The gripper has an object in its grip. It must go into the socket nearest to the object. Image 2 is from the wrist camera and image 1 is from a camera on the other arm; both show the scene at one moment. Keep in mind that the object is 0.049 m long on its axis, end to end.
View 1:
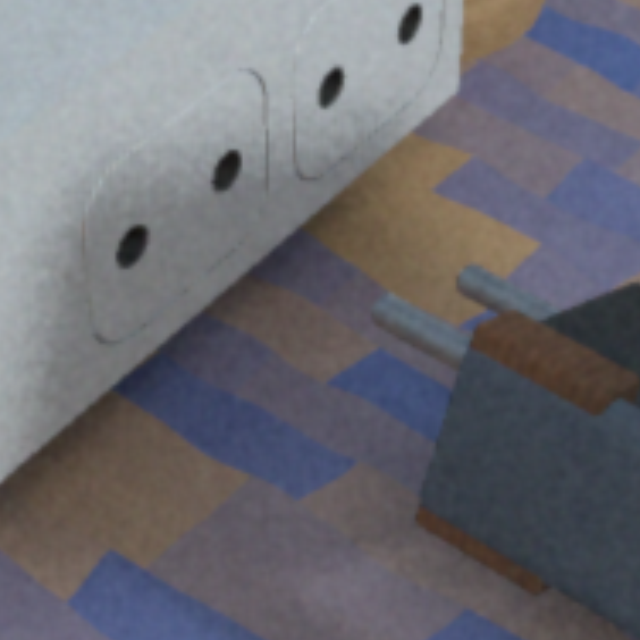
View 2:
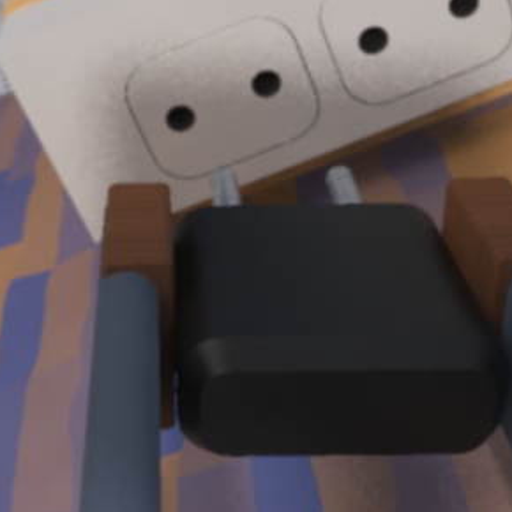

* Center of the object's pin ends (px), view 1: [423, 291]
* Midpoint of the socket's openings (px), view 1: [180, 208]
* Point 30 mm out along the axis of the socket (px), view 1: [367, 303]
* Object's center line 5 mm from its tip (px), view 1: [455, 309]
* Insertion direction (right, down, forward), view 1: [-0.83, -0.44, 0.35]
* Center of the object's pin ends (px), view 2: [280, 177]
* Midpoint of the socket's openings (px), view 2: [223, 101]
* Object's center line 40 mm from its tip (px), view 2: [330, 354]
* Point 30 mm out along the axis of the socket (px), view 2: [245, 177]
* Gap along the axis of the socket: 34.4 mm
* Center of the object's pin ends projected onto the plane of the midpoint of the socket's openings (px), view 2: [248, 89]
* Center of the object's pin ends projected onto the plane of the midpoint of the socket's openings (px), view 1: [208, 183]
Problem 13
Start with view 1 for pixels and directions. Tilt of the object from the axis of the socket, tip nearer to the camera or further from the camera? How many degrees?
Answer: Further, 2°
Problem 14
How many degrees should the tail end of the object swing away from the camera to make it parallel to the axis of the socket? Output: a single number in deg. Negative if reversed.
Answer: +2
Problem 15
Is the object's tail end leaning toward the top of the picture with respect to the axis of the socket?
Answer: No
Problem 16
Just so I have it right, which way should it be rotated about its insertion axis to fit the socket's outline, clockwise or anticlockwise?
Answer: Anticlockwise
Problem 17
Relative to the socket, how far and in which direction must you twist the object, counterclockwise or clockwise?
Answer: Twist it 22° counterclockwise.
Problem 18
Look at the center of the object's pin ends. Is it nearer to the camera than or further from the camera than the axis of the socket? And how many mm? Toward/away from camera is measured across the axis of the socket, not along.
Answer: Further, 3.5 mm
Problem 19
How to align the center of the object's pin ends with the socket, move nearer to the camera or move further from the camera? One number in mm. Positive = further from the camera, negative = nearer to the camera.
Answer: -3.5
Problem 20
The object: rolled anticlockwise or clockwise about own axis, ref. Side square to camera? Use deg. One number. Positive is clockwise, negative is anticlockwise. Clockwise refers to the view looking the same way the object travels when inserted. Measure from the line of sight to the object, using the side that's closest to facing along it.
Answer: -26
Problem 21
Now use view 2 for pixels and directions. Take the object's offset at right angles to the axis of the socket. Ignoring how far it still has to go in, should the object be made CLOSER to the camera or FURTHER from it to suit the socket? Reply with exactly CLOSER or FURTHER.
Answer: FURTHER
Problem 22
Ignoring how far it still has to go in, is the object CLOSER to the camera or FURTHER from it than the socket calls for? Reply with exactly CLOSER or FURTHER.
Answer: CLOSER
